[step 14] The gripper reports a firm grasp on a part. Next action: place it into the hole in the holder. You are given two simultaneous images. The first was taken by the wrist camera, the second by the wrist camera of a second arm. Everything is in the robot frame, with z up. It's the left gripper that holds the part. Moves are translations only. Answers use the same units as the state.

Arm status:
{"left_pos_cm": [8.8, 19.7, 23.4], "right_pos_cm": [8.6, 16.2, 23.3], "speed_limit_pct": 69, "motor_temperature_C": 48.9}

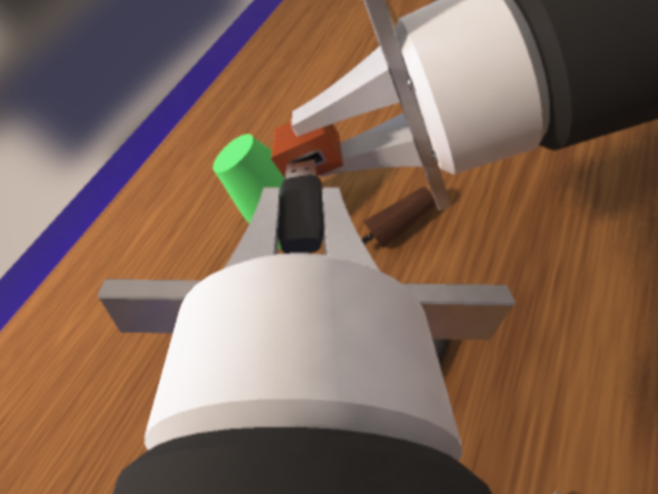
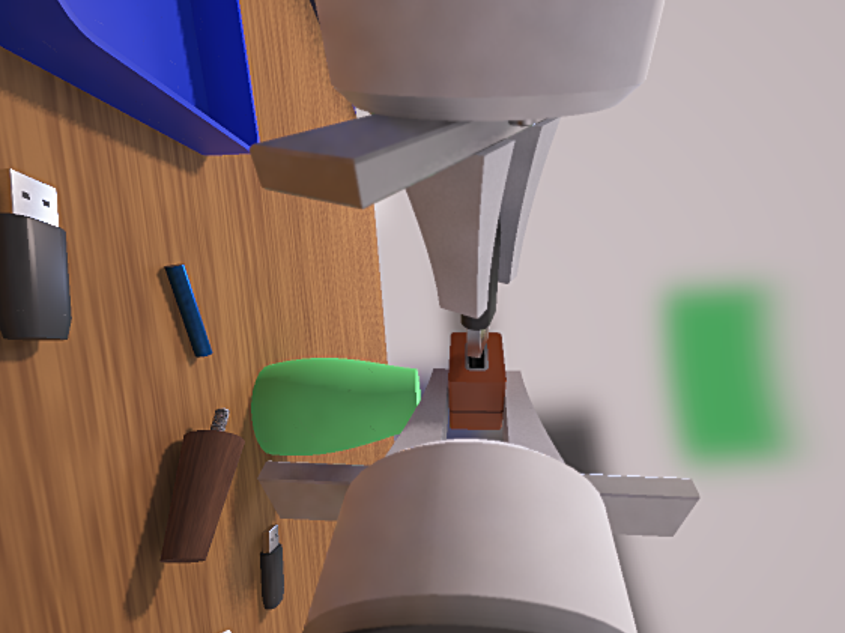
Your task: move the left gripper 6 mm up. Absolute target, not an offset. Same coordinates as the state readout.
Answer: [8.8, 19.7, 24.0]
